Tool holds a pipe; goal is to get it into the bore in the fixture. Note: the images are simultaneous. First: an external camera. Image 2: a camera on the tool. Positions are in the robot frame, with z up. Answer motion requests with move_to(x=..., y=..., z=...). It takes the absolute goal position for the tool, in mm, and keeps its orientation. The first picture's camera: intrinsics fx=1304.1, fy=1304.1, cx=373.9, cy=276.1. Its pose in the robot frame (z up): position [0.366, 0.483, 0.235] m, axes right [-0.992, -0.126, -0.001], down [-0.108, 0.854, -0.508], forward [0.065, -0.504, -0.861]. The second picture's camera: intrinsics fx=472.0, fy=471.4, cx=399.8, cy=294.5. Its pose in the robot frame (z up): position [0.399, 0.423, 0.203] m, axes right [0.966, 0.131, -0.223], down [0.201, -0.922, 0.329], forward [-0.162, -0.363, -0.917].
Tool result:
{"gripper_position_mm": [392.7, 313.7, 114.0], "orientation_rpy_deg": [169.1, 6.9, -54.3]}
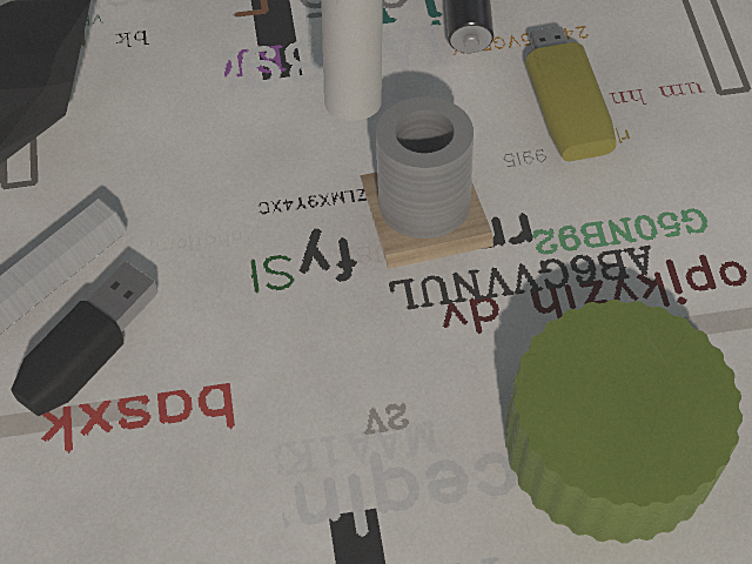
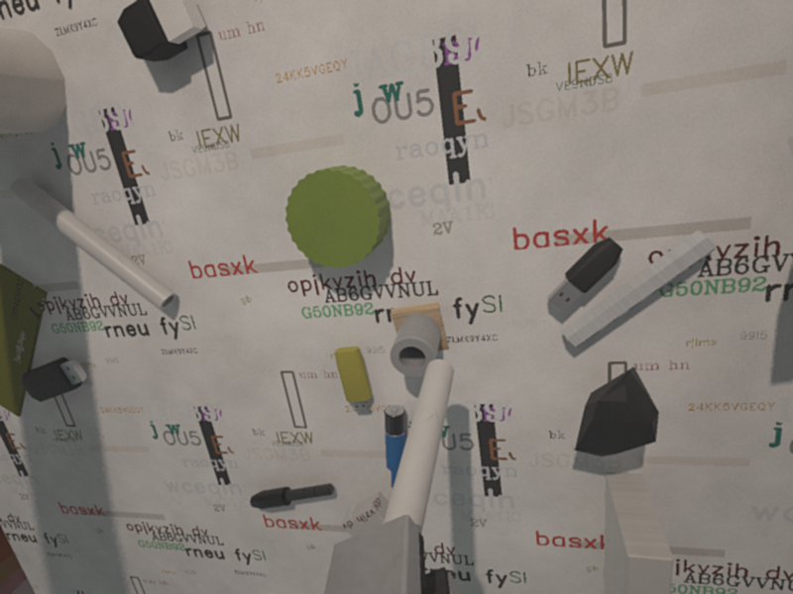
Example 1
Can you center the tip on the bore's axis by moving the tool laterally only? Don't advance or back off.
move_to(x=379.7, y=306.8, z=113.8)
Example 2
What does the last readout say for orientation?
[169.1, 6.9, -54.3]
